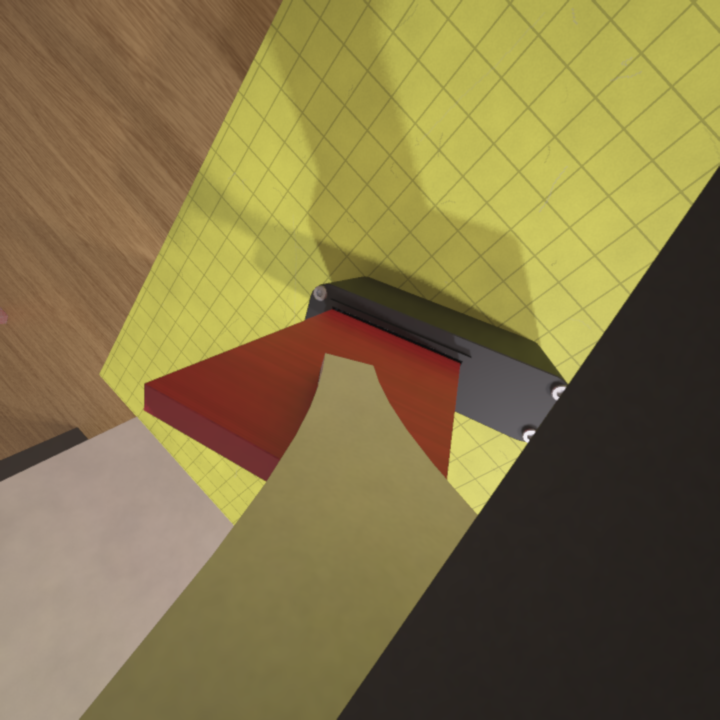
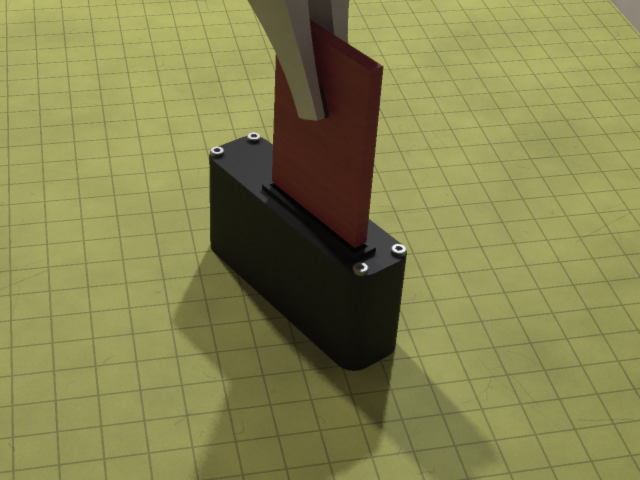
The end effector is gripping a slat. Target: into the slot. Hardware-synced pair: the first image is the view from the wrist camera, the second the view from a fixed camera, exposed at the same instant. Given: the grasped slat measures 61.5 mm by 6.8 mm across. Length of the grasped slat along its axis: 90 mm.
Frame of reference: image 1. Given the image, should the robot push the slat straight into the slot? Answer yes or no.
Yes. It's lined up and straight, so push it straight in.
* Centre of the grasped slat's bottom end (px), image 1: [390, 342]
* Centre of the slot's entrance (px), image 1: [391, 340]
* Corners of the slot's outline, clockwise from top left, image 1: [332, 306], [462, 361], [454, 376], [328, 322]
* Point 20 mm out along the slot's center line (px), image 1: [379, 353]
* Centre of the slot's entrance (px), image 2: [317, 214]
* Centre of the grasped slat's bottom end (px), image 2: [317, 211]
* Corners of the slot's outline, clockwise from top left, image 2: [269, 184], [283, 179], [367, 246], [354, 252]
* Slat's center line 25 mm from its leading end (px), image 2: [320, 166]
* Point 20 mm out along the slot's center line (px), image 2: [319, 179]
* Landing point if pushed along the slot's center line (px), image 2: [317, 214]
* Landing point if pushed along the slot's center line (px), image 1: [391, 341]
